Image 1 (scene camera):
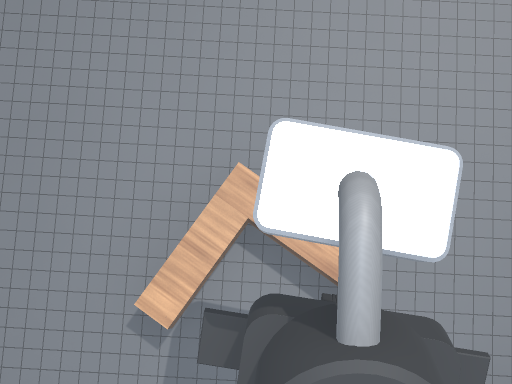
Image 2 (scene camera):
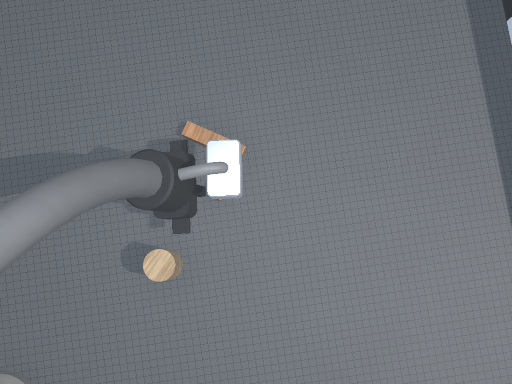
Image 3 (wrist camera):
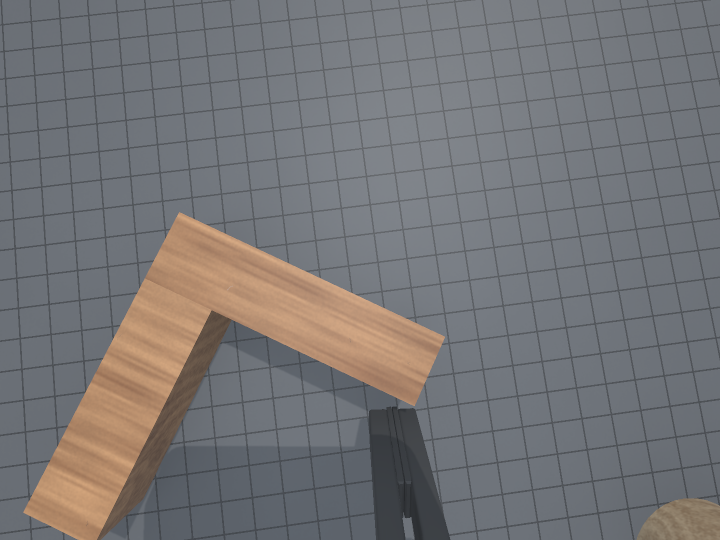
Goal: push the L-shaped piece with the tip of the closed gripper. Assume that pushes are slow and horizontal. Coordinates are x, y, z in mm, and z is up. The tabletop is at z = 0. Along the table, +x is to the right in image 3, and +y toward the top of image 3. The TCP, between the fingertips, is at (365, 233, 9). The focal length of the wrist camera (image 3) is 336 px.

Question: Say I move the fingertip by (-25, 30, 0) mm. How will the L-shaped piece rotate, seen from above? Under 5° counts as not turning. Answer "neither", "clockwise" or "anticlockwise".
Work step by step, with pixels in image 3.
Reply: The push goes from (391, 421) to (309, 321).
In image 3, it goes mostly up.
The center of mass is at (231, 346).
The push's line passes right of the center of mass.
Pushing up, right of the center of mass, turns it counterclockwise.
Answer: anticlockwise
